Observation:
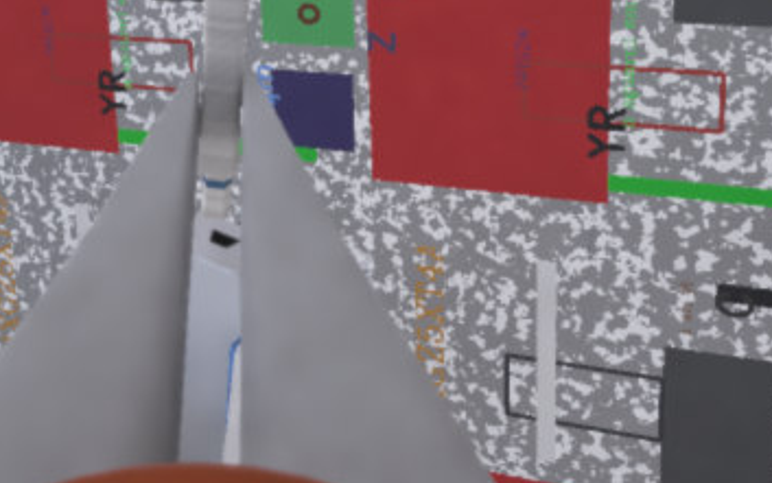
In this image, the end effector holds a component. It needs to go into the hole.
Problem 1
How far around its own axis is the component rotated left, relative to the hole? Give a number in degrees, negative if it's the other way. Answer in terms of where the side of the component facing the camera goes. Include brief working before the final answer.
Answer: Across its tip, its midline runs from (200, 213) to (228, 217)
Matched to the hole, that would run from (202, 210) to (226, 221)
So it's rolled about 24° right
Final answer: -24

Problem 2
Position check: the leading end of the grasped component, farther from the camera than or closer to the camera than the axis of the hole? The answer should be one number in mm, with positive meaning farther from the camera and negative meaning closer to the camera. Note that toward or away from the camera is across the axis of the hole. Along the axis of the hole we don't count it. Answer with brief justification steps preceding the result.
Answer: Tip at (214, 215), hole at (222, 239)
Gap along the axis ≈ 9.3 mm
Pushed straight in, it lands at (216, 255)
Its miss has a component of 15.2 px closer to the camera
Scale that way ≈ 3.65 px/mm
Offset = 15.2 / 3.65 = 4.2 mm
Final answer: -4.2

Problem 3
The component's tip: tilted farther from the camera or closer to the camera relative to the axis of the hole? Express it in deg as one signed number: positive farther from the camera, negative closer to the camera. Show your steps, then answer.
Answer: Tip at (214, 215)
30 mm back along its center line: (222, 79)
If it were straight, that would be at (208, 76)
The difference has a component of 3.3 px closer to the camera
At about 3.19 px/mm, that's 3.3 / 3.19 = 1.0 mm
Its back end leans asin(1.0 / 30) = 2° that way, so its tip points farther from the camera
Final answer: +2

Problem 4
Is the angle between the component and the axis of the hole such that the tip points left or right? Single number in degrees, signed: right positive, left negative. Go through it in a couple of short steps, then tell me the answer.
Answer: Tip at (214, 215)
30 mm back along its center line: (222, 79)
If it were straight, that would be at (208, 76)
The difference has a component of 13.8 px right
At about 5.88 px/mm, that's 13.8 / 5.88 = 2.3 mm
Its back end leans asin(2.3 / 30) = 4° that way, so its tip points left
Final answer: -4

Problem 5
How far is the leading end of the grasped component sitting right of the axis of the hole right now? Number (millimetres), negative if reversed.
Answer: -1.3

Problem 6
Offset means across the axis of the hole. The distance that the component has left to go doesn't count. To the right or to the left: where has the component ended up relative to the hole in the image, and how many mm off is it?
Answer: To the left, 1.3 mm
